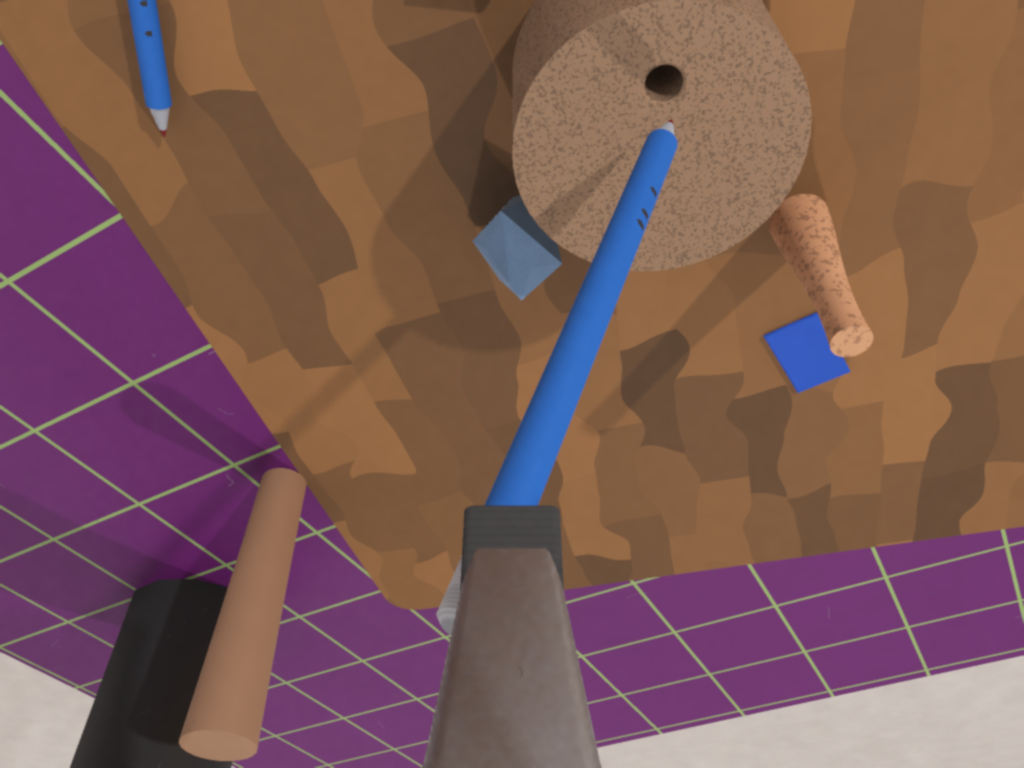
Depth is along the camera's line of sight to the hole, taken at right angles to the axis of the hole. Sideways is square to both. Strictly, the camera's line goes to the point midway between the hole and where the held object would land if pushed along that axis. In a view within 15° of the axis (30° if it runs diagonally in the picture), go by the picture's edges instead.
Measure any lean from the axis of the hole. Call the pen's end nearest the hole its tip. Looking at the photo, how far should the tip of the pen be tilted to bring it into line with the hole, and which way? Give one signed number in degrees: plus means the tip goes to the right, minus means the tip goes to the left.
-19°
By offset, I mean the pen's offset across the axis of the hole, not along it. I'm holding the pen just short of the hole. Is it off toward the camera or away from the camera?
It's off away from the camera.
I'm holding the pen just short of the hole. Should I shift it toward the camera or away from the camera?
I should shift it toward the camera.
